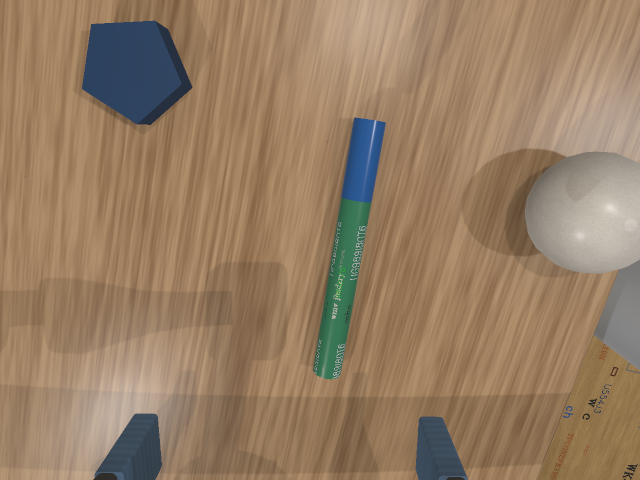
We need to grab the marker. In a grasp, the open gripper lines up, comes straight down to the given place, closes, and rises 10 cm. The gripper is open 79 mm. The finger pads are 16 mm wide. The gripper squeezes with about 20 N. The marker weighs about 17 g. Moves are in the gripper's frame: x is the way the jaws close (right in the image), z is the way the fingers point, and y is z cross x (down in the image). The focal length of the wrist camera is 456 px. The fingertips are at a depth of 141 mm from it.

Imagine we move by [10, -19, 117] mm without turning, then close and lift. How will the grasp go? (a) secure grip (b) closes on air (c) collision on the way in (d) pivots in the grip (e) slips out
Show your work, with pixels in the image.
Open fingertips: [249, 268] and [394, 270]
Their height above the table: 4 mm
Way in: clear.
The fingers overlap it by 12 mm from their tips.
Width at the pads: 18 mm
Once gripped, the pads press on it head-on.
Weight: about 17 g
Center of mass: [347, 253], 10 mm horizontally from the middle of where it's gripped
The pads can hold that.
Answer: a

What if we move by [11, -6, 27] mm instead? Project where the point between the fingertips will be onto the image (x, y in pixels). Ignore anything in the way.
[323, 378]

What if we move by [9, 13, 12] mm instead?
[318, 450]

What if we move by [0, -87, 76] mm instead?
[299, 145]

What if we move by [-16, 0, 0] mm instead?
[235, 441]
